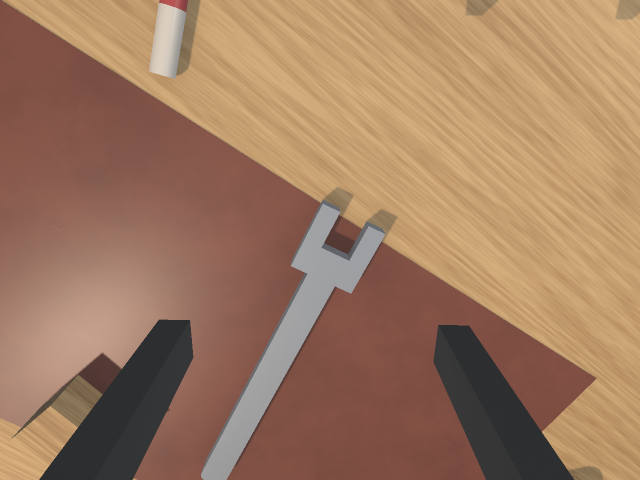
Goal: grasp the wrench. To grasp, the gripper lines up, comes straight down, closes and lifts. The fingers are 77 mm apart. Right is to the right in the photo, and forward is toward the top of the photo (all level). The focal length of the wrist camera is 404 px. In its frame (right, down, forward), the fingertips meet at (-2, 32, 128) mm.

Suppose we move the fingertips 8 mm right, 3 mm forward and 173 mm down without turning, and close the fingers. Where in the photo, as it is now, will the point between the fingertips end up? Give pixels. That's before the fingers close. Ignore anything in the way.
(327, 204)

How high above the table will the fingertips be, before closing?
6 mm

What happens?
It swings in the fingers, since they grip too far from its center of mass.

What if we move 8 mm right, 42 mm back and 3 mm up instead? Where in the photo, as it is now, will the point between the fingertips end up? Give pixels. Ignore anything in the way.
(339, 450)

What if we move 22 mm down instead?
(314, 308)

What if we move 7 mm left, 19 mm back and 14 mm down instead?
(296, 365)

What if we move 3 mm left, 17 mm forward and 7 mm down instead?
(303, 283)

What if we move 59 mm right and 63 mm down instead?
(441, 265)

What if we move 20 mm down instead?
(314, 309)
